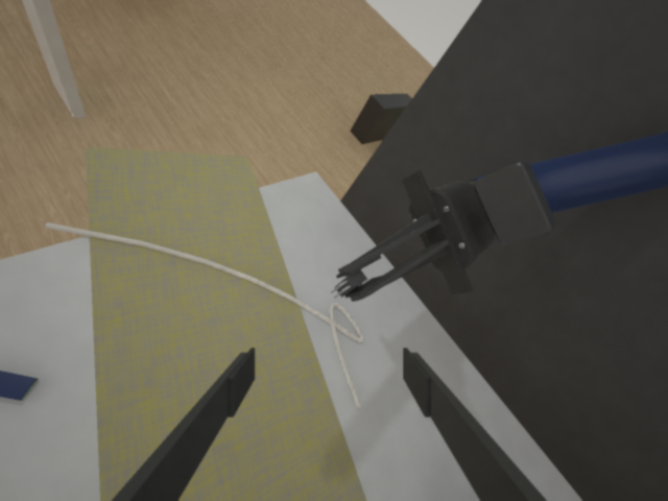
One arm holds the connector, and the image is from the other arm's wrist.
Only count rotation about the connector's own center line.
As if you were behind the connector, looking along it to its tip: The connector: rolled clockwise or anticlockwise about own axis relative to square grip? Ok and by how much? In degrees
16.5° clockwise
